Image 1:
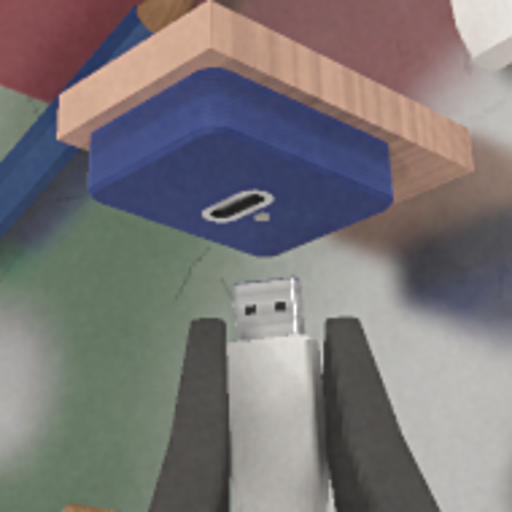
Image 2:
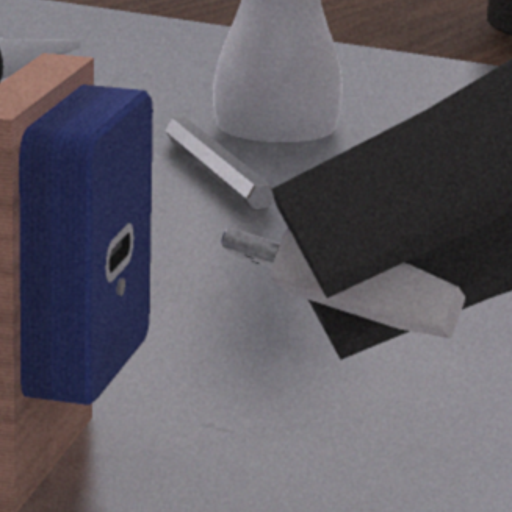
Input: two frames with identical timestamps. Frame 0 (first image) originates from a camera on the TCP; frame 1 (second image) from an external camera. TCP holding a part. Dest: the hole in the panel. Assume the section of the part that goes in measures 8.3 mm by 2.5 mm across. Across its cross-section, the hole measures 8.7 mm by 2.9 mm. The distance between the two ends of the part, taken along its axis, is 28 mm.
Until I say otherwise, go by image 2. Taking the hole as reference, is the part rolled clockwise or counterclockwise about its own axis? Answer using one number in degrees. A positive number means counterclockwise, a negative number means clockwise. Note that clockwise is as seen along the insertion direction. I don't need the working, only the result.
-29
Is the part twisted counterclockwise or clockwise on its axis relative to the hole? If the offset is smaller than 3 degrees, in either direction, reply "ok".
clockwise
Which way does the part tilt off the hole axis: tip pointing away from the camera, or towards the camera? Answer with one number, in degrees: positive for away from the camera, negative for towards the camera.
3
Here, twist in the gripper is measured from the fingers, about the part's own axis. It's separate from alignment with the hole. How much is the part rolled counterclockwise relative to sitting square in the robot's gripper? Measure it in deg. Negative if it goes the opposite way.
19
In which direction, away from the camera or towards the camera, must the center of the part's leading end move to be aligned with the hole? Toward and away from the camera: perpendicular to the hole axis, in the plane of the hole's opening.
towards
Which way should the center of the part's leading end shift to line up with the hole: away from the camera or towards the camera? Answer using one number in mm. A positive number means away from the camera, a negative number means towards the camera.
-4.9
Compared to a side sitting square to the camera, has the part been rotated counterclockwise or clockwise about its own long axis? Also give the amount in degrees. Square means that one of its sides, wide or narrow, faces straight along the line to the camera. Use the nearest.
clockwise, 6 degrees
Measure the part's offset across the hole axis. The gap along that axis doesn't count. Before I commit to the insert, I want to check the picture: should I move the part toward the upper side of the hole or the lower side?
Move it toward the lower side in the picture.
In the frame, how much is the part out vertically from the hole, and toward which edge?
2.7 mm, toward the top edge
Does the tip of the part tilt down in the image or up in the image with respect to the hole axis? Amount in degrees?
up, 11 degrees
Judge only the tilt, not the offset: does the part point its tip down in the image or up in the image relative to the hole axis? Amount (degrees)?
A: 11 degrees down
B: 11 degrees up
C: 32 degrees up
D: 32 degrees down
B
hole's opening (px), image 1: (237, 206)
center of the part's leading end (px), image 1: (266, 281)
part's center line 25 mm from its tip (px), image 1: (283, 505)
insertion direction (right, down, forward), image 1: [-0.01, -0.86, 0.51]
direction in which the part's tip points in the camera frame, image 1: [-0.06, -0.94, 0.33]
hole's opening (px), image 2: (119, 252)
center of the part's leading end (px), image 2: (230, 241)
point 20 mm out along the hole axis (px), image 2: (287, 271)
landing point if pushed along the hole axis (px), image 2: (133, 230)
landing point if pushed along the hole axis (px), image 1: (263, 190)
